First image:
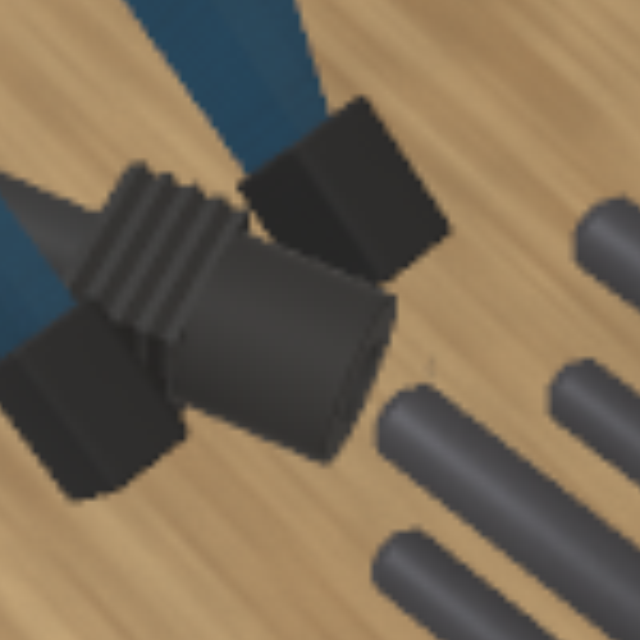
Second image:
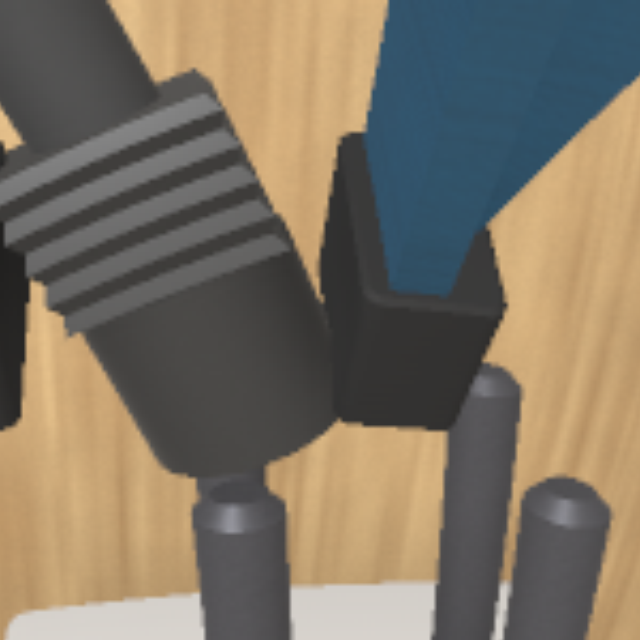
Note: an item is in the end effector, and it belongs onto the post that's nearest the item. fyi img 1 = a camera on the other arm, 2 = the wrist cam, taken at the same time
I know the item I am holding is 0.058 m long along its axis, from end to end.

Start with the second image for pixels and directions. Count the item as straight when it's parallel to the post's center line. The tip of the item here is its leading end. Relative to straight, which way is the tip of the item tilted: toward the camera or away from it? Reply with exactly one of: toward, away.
away

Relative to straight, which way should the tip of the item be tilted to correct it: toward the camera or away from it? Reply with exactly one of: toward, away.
toward

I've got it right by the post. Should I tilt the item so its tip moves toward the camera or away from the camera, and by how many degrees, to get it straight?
Tip toward the camera, 5°

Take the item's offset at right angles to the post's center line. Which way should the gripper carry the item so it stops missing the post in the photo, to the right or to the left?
It should carry it to the left.

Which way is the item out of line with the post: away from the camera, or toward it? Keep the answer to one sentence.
It is out of line away from the camera.

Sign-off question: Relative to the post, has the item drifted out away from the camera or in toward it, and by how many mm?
Out away from the camera, 4.0 mm

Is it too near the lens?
No

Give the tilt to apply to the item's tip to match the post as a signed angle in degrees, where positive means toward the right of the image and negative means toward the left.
-18°

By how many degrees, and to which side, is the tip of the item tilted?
18° to the right
